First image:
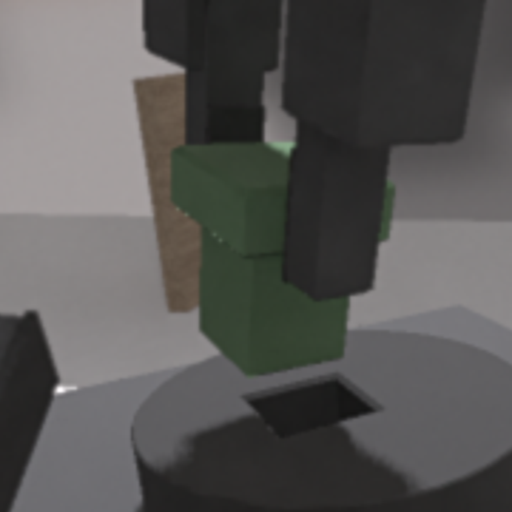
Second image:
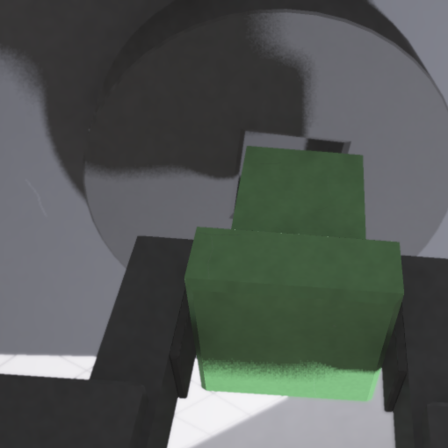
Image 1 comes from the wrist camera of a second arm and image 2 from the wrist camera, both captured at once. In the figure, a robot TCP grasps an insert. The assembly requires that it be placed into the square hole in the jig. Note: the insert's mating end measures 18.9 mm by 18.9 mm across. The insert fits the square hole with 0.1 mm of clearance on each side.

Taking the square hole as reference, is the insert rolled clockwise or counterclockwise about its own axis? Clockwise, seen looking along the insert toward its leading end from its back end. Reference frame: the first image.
Counterclockwise

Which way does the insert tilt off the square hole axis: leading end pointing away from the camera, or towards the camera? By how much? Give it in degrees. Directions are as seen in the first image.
6° away

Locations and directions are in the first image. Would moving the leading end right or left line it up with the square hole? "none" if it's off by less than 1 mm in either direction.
Right

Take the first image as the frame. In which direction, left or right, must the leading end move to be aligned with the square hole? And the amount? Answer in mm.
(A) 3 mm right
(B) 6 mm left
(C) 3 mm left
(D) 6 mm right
D

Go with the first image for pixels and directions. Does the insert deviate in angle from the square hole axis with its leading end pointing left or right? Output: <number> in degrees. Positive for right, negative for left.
-9

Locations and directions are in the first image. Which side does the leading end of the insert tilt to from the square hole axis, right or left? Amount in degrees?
9° left

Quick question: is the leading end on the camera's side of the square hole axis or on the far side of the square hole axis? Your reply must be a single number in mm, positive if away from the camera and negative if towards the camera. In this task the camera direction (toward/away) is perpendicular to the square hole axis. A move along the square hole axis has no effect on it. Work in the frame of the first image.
-2

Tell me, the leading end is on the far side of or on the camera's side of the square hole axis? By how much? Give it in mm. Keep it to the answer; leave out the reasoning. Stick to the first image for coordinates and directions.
2 mm to the camera's side

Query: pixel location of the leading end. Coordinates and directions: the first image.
(270, 347)

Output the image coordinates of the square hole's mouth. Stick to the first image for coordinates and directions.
(310, 402)

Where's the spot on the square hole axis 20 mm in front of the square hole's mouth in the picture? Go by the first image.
(301, 300)

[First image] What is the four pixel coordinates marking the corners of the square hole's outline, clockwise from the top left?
(245, 396), (335, 374), (379, 408), (281, 435)

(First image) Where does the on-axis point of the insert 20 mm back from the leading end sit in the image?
(277, 240)

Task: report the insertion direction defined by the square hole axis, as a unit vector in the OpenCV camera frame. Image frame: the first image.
[0.05, 0.92, 0.38]

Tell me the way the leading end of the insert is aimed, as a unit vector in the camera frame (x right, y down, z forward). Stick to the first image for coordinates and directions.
[-0.12, 0.88, 0.45]

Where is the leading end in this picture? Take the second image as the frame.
(302, 191)

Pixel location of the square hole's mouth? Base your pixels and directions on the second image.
(287, 181)

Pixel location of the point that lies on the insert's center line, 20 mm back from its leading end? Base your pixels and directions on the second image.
(295, 278)

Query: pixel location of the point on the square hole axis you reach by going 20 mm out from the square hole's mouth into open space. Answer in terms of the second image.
(298, 248)

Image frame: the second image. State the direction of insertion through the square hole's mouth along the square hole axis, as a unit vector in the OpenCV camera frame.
[-0.13, -0.69, 0.71]

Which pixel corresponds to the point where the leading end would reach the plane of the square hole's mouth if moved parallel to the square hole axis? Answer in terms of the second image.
(294, 152)

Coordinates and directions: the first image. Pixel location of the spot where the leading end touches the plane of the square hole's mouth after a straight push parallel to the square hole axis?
(276, 410)

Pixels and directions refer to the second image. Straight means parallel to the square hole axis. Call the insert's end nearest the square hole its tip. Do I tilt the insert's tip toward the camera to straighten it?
No.

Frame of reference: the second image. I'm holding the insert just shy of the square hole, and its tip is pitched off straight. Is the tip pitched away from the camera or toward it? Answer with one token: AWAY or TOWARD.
TOWARD

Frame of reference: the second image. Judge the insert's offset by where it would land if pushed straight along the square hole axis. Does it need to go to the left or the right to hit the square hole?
left

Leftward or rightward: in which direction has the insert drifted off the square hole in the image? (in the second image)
Rightward
